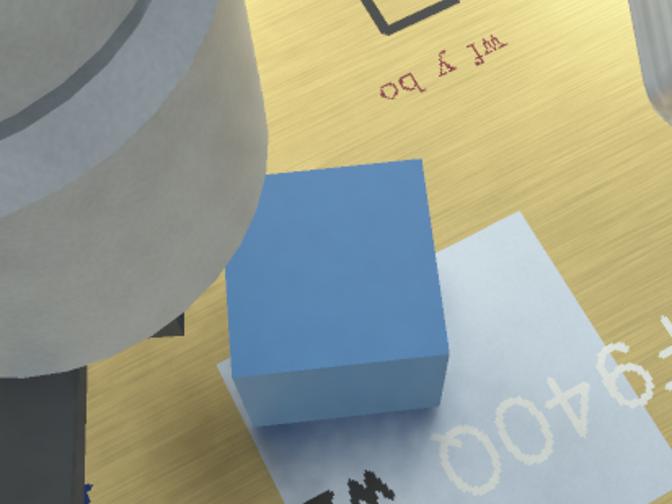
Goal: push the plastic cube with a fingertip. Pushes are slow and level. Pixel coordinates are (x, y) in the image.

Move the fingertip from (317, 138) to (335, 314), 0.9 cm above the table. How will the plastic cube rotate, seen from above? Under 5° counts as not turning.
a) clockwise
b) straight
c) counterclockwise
b
